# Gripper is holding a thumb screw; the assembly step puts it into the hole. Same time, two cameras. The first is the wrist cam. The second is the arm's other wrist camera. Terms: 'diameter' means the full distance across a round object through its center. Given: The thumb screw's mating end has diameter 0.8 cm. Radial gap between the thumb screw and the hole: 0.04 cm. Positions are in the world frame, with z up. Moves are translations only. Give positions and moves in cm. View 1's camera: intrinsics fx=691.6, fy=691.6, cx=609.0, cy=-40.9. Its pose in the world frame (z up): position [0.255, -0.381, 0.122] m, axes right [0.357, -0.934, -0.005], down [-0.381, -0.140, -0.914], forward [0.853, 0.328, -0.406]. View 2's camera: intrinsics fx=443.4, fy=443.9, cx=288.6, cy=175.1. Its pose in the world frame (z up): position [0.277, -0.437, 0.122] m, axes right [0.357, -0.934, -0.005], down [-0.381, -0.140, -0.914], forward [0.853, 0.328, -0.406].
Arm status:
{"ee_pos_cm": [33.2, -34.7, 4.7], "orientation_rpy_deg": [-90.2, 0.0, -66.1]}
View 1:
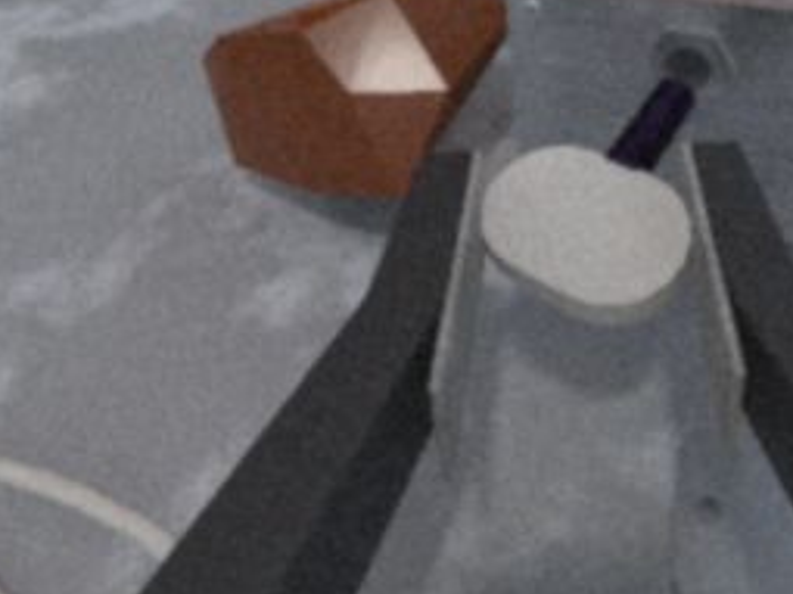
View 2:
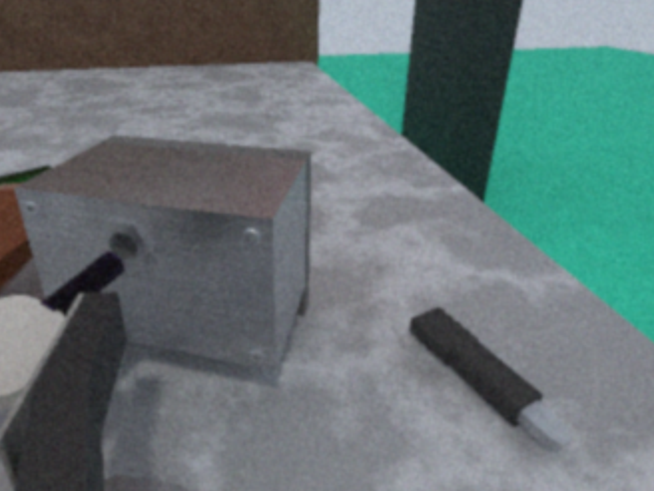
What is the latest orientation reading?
[-90.2, 0.0, -66.1]

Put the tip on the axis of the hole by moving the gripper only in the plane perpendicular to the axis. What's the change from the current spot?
[0.0, -0.1, 0.4]
